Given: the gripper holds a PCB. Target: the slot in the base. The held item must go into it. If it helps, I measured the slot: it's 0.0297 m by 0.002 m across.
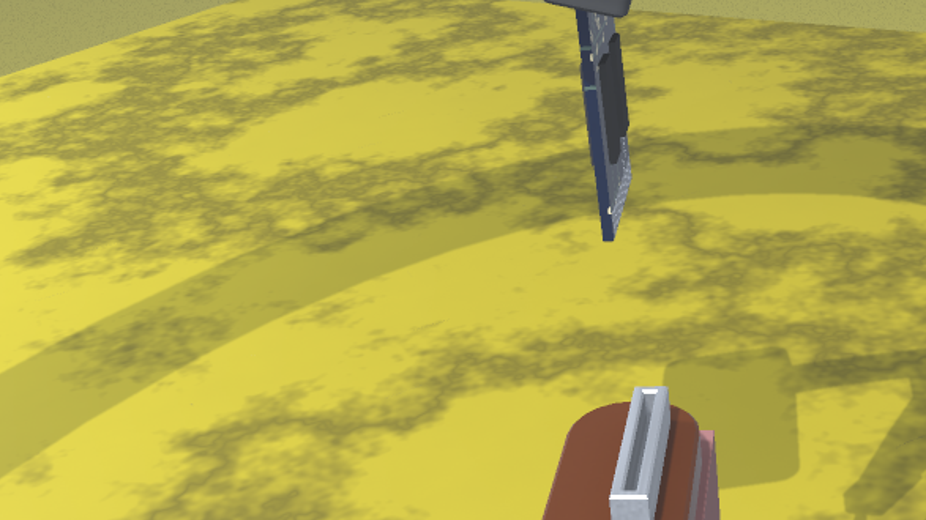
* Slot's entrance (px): (640, 437)
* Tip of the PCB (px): (618, 208)
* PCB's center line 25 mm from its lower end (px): (599, 45)
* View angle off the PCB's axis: 72°
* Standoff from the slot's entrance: 40.2 mm
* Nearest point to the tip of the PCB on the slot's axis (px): (618, 208)
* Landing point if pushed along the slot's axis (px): (640, 437)
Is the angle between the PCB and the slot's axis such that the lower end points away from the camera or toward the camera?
Toward
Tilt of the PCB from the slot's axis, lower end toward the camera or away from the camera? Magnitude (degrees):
Toward, 4°
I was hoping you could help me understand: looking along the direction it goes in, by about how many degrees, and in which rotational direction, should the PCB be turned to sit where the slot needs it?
2° clockwise
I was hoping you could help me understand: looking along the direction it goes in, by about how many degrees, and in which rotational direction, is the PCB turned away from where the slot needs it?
2° counterclockwise
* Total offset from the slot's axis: 0.1 mm
